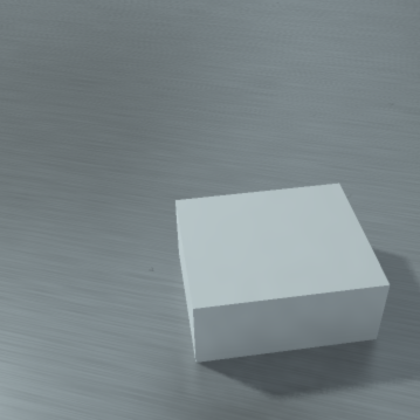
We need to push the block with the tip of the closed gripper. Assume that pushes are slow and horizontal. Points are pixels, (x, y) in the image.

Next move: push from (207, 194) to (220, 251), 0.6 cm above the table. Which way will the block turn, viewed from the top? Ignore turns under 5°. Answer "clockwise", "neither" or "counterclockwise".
counterclockwise
